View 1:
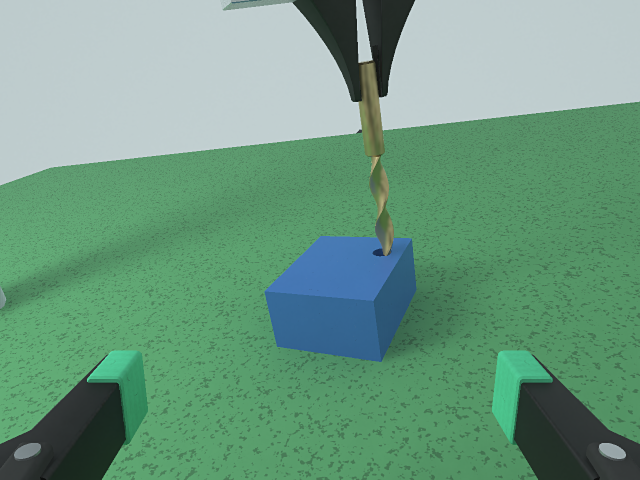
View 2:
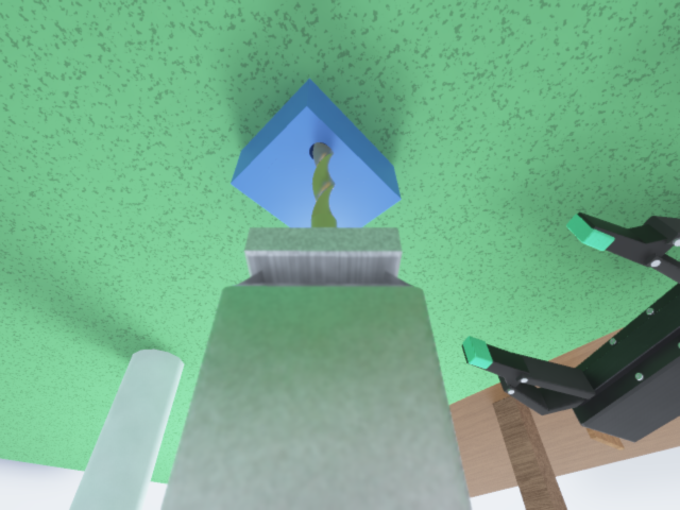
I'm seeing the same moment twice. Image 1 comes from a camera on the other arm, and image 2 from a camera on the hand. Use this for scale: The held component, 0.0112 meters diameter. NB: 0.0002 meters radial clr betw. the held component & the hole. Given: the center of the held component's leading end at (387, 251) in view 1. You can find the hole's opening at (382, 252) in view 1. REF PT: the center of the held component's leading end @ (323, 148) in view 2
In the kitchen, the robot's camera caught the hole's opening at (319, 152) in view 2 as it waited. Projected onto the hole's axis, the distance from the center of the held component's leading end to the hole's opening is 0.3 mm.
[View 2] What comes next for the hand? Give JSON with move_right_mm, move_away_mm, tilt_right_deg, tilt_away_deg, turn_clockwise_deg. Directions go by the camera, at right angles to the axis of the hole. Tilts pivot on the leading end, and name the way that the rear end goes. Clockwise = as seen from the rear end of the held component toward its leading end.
{"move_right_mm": -2.0, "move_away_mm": 2.4, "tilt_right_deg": -1, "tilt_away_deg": -1, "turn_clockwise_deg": 0}
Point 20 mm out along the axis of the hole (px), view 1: (378, 221)
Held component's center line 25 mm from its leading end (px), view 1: (382, 213)
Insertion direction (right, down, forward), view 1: [0.15, 0.91, 0.37]
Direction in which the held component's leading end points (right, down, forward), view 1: [0.16, 0.91, 0.39]
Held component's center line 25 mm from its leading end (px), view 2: (323, 174)
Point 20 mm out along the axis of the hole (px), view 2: (319, 172)
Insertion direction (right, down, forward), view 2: [-0.01, -0.72, 0.70]
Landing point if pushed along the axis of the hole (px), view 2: (323, 148)
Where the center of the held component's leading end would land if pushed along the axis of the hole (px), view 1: (387, 252)
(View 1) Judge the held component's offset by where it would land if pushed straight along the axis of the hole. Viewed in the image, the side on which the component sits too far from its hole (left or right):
Right
